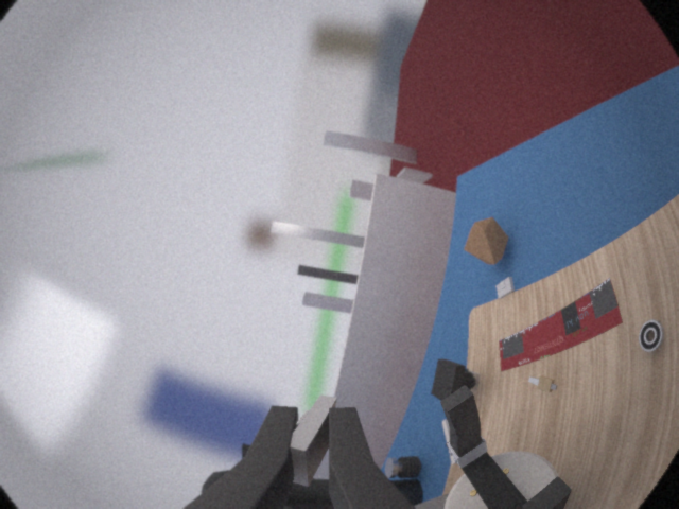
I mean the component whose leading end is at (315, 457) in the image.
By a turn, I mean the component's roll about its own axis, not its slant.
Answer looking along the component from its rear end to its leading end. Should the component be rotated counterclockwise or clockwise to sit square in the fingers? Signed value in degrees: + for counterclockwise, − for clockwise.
18
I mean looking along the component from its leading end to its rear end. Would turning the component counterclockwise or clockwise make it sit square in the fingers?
clockwise
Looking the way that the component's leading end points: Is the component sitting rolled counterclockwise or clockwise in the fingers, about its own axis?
clockwise
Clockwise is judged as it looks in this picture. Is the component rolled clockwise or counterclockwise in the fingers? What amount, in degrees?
clockwise, 18 degrees
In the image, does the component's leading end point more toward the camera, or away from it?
away
